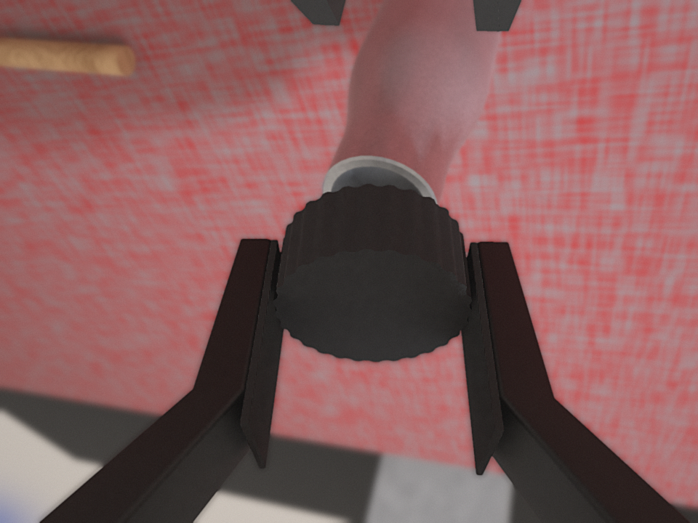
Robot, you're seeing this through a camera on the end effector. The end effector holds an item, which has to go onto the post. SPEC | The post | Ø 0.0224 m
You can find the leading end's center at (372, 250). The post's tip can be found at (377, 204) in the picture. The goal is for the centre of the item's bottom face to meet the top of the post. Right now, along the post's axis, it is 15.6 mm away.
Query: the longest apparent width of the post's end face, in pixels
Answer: 115 px

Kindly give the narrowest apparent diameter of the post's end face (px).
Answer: 79 px

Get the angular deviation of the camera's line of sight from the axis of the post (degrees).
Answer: 47 degrees

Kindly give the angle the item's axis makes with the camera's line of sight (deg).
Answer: 49 degrees

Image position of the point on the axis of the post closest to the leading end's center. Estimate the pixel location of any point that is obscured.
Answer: (356, 267)

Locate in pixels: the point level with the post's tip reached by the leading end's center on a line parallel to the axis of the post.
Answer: (394, 186)

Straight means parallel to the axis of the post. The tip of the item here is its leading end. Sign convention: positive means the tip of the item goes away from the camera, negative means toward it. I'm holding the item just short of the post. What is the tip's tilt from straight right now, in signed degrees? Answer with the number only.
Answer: 4

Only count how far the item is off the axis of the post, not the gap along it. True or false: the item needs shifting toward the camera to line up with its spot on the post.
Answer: False

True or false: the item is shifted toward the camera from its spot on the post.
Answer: True
